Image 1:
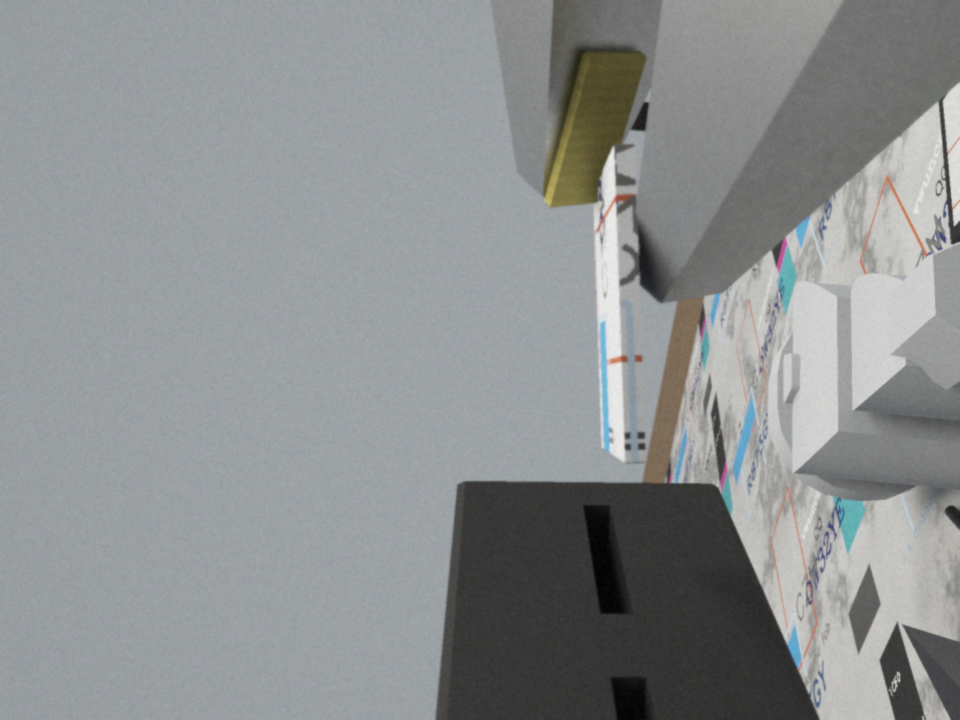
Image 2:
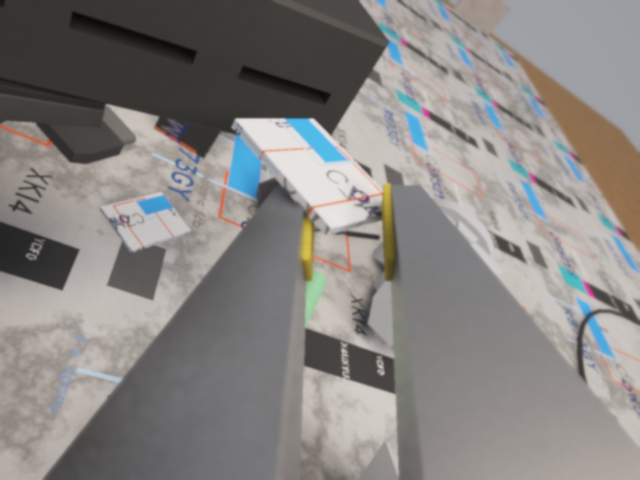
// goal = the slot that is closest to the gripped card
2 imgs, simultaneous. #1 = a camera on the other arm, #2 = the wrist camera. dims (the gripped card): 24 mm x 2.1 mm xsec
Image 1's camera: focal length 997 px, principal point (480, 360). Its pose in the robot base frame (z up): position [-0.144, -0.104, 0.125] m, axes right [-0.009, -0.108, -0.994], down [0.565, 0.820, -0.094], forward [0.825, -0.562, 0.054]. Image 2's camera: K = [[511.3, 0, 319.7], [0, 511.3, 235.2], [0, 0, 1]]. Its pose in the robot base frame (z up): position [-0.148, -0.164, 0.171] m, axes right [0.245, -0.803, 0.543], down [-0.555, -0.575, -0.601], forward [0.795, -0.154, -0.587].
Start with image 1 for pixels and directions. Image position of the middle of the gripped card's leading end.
(621, 455)

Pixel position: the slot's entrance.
(605, 554)

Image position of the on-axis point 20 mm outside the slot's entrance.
(613, 406)

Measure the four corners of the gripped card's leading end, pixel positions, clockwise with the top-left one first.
(602, 448), (619, 448), (645, 463), (624, 464)

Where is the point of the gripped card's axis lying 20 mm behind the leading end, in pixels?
(615, 276)

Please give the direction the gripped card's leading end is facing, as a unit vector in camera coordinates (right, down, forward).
[0.03, 1.00, -0.03]

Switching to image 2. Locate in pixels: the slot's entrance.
(286, 86)

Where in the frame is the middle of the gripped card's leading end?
(275, 122)

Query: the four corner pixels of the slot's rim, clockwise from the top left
(243, 65), (331, 93), (324, 105), (237, 78)

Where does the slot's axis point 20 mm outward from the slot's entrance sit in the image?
(309, 136)

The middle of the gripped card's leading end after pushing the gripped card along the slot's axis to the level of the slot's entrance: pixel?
(257, 78)

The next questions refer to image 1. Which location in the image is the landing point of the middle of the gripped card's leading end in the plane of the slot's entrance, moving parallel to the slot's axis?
(614, 591)

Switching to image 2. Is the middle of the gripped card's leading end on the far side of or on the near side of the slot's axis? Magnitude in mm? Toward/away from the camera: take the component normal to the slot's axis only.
5.7 mm to the near side

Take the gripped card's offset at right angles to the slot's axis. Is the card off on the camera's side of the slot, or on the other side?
the camera's side

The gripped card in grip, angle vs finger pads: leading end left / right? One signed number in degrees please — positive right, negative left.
-38

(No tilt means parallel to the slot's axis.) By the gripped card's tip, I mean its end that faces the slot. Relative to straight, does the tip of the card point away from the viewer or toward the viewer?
toward

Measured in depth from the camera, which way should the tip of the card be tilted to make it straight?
Away from the camera

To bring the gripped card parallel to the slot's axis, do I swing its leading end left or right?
right

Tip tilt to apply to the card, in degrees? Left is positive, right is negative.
-17°

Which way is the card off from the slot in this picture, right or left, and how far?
Left, 5.9 mm

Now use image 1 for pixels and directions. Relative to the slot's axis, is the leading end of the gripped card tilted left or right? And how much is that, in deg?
5° right

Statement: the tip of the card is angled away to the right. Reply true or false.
true
